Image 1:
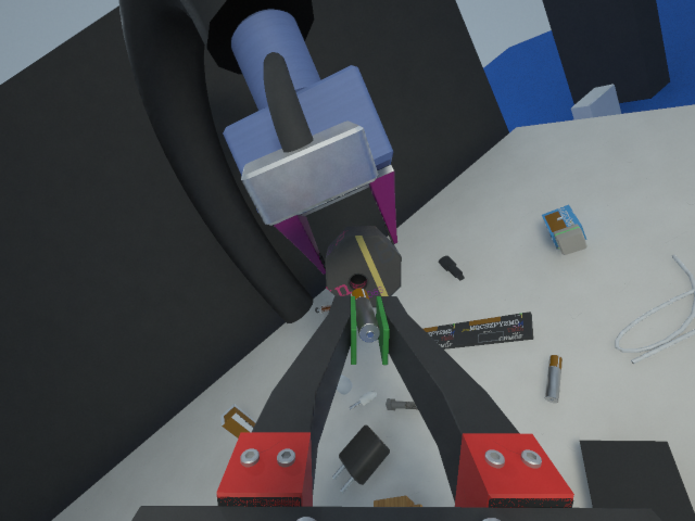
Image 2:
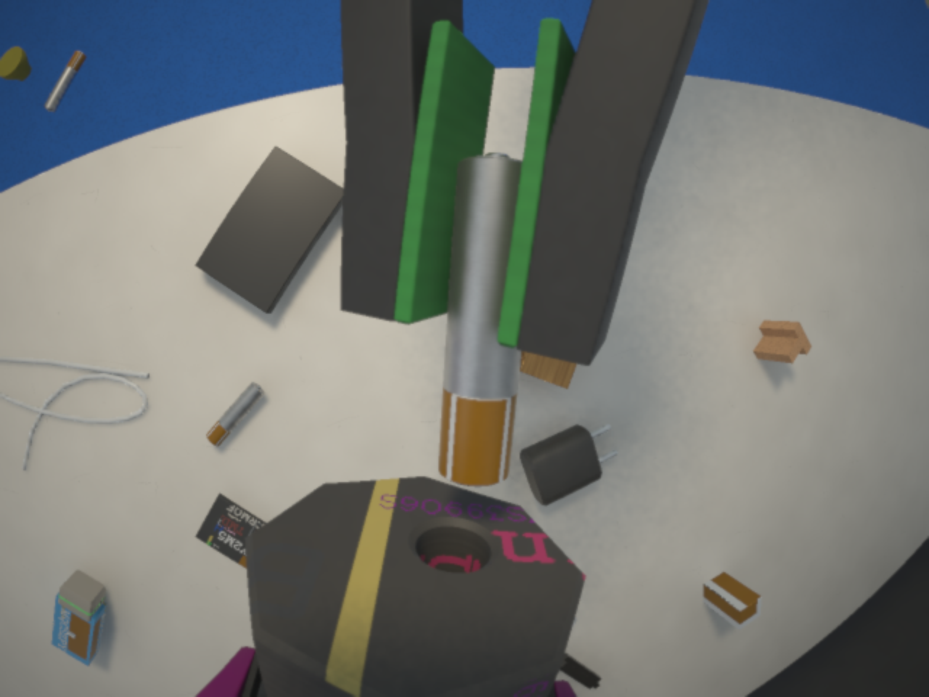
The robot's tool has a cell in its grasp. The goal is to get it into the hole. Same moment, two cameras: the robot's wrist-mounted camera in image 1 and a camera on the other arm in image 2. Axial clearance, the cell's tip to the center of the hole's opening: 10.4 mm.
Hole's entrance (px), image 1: [358, 283]
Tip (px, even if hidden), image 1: [359, 296]
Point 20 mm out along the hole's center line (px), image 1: [359, 295]
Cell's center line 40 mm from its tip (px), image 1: [368, 329]
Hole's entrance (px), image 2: [454, 543]
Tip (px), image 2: [473, 472]
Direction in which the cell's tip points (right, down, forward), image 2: [-0.07, 0.98, 0.19]
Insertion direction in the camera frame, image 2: [-0.13, 0.96, 0.27]
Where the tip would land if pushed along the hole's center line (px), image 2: [464, 528]
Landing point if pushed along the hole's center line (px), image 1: [358, 290]
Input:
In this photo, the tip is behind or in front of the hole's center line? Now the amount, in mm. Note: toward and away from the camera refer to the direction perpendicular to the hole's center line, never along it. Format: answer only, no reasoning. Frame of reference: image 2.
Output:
Behind, 4 mm
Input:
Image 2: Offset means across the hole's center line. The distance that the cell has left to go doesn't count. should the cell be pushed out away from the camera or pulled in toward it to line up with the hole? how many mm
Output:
pulled in toward the camera, 4 mm
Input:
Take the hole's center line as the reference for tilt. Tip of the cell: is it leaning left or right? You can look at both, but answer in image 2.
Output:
Right.
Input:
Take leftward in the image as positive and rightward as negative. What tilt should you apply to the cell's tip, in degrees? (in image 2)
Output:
3.8°
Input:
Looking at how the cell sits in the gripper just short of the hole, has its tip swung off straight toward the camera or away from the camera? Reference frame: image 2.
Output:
Its tip has swung 4.4° toward the camera.
